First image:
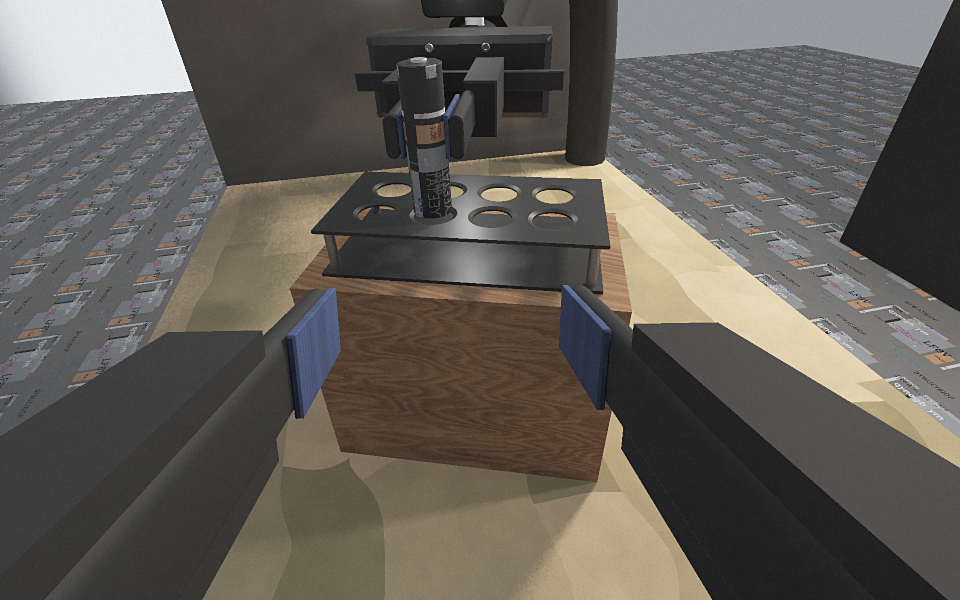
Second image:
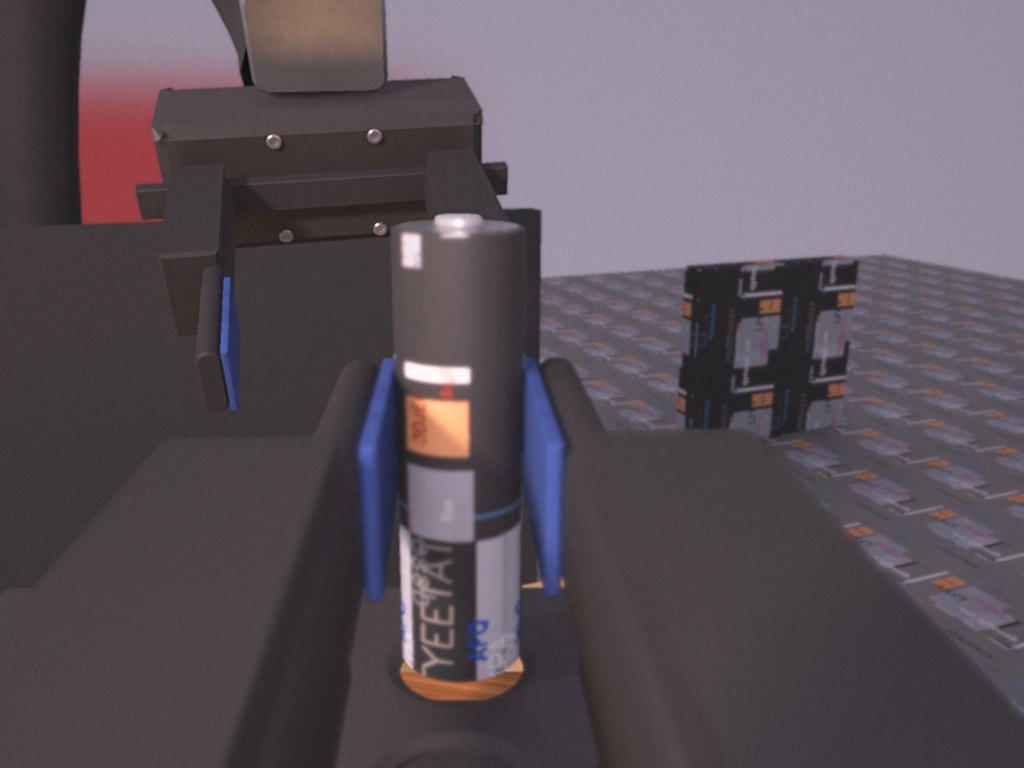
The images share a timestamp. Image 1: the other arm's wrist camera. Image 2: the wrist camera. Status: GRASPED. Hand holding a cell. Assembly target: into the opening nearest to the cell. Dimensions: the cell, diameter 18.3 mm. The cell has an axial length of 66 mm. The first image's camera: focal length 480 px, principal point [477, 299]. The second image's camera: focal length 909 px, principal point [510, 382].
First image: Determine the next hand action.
It's lined up and straight, so slide it straight in.
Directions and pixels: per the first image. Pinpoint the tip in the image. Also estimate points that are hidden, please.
[433, 210]
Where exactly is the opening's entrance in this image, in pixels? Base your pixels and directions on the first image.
[433, 213]
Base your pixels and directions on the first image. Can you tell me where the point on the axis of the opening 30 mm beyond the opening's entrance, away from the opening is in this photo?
[428, 152]
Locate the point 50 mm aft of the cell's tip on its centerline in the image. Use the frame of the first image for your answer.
[422, 101]
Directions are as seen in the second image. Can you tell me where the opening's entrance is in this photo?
[461, 659]
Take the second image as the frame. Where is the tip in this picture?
[461, 649]
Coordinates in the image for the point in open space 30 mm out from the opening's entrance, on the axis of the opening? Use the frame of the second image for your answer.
[459, 480]
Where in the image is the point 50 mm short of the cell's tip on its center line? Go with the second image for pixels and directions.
[459, 333]
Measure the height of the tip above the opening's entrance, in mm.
2 mm
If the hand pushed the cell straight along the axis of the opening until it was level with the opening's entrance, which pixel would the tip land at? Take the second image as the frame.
[462, 659]
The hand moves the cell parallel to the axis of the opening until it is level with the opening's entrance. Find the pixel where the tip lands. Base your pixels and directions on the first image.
[433, 213]
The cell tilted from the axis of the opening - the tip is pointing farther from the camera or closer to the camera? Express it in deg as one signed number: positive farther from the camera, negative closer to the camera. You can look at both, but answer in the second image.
-1
